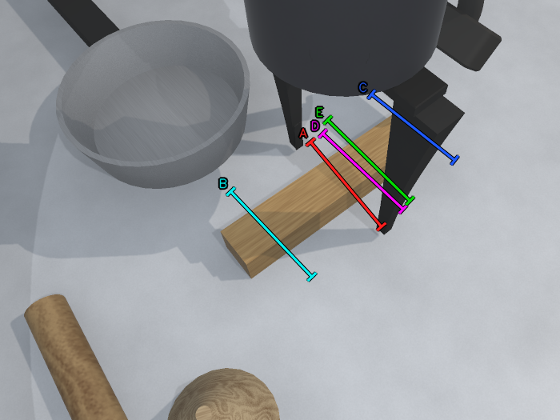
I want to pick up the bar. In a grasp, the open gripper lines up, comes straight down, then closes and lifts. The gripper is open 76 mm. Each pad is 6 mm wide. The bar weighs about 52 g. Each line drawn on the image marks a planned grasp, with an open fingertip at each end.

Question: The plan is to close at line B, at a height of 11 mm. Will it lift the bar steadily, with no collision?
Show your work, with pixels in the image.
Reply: Open fingertips: [230, 191] and [311, 276]
Way in: clear.
The fingers overlap it by 11 mm from their tips.
Width at the pads: 26 mm
Once gripped, the pads press on it head-on.
Weight: about 52 g
Center of mass: [336, 184], 52 mm horizontally from the middle of where it's gripped
The pads can hold that.
Answer: Yes.
